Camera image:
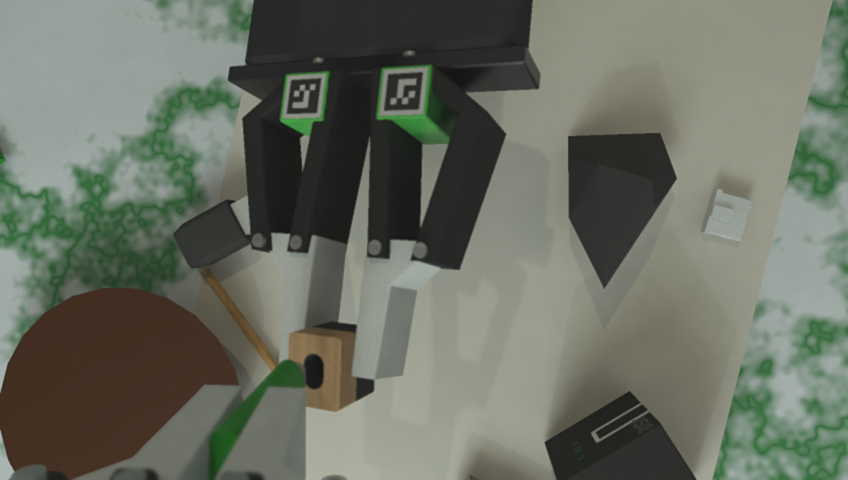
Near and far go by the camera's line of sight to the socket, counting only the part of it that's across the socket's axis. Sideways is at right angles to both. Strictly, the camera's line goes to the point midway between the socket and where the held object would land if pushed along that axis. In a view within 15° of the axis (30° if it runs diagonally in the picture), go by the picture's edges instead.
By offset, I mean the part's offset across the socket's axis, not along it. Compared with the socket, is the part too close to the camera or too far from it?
Too close
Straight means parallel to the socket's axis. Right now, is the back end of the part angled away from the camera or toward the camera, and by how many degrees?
Toward the camera, 21 degrees
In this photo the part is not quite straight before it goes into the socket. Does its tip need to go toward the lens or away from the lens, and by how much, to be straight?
Toward the lens, 21°
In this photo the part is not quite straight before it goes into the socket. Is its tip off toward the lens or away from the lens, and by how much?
Away from the lens, 21°
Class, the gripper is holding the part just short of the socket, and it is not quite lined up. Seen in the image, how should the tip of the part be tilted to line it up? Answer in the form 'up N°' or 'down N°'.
down 10°
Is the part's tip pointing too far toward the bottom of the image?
No
